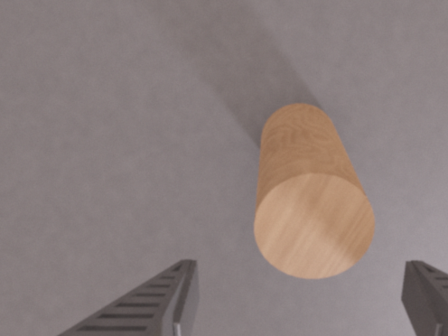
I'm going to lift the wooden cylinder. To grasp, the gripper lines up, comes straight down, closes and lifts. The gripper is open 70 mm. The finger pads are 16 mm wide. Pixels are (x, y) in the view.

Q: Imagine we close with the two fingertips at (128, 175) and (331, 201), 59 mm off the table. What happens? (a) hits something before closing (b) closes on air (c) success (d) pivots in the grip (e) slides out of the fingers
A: a
